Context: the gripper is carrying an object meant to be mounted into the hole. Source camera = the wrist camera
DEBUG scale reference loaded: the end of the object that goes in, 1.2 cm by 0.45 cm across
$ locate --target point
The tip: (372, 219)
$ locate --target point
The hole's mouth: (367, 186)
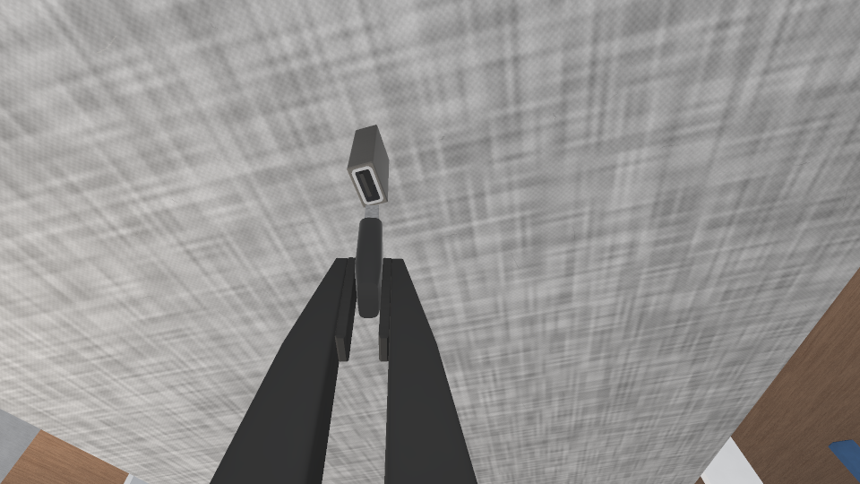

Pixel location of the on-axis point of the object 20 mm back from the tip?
(370, 255)

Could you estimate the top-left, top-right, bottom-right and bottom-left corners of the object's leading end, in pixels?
(365, 204), (378, 204), (379, 233), (366, 233)

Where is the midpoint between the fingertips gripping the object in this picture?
(370, 269)

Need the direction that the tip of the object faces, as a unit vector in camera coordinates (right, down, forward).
[-0.08, -0.59, 0.80]

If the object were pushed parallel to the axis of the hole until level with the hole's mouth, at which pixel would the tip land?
(374, 203)

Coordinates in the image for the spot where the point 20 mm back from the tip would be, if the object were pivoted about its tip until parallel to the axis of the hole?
(369, 257)

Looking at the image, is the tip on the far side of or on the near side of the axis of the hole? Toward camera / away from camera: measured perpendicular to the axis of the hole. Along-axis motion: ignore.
far side

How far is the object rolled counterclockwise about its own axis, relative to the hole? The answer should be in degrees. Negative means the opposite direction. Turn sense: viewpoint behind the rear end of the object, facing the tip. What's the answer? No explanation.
-18

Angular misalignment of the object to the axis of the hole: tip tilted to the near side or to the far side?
far side

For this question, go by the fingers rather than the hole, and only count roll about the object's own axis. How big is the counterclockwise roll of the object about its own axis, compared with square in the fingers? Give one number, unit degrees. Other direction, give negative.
0
